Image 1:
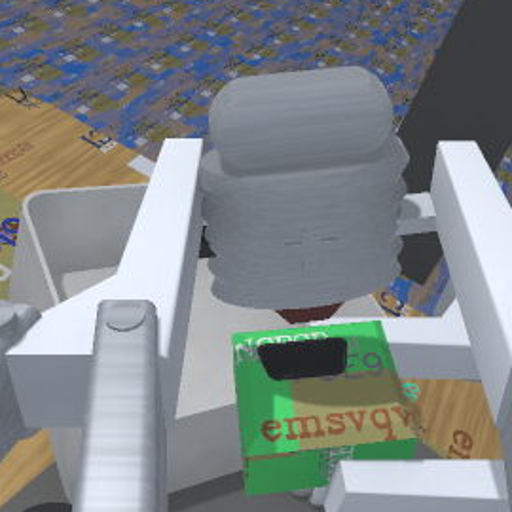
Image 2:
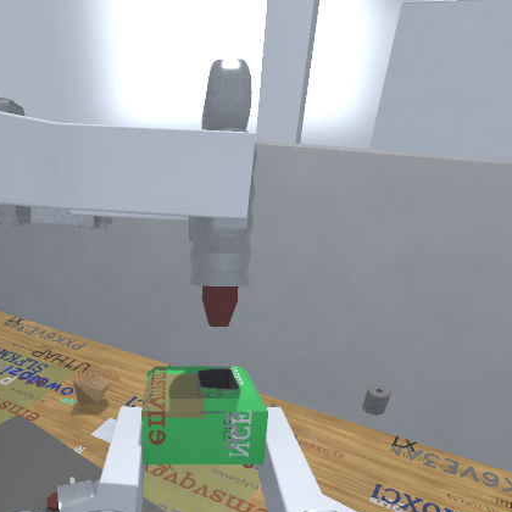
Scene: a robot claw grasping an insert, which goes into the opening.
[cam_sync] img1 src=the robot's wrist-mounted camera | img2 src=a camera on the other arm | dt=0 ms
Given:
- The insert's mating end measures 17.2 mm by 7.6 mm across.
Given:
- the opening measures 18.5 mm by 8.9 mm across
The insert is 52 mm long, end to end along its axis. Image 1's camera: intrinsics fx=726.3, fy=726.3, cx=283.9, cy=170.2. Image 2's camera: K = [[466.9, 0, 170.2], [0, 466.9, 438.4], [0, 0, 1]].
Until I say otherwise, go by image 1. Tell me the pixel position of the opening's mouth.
(304, 358)
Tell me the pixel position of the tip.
(308, 313)
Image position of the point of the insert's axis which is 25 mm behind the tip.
(304, 216)
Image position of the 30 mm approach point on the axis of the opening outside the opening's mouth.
(311, 251)
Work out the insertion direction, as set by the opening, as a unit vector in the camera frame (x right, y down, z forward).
[-0.02, 0.80, 0.60]
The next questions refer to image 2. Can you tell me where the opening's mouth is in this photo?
(216, 378)
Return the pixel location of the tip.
(217, 324)
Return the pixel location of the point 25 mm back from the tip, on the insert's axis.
(220, 216)
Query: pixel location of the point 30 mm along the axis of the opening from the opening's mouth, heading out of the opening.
(221, 257)
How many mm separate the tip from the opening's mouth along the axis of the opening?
14.1 mm
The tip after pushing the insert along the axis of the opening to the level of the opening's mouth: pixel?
(215, 378)
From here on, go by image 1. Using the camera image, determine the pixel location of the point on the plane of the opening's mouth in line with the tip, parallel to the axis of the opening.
(305, 360)
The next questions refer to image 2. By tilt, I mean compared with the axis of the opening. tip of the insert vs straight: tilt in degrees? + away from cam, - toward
-4°
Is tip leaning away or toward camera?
toward
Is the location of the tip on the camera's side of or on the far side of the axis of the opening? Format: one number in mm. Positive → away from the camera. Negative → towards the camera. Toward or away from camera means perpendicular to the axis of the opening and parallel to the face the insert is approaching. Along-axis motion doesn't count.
-0.1
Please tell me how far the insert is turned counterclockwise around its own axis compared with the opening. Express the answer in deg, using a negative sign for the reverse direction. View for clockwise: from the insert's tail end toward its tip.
-1
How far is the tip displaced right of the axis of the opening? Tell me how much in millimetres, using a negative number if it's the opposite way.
-0.4
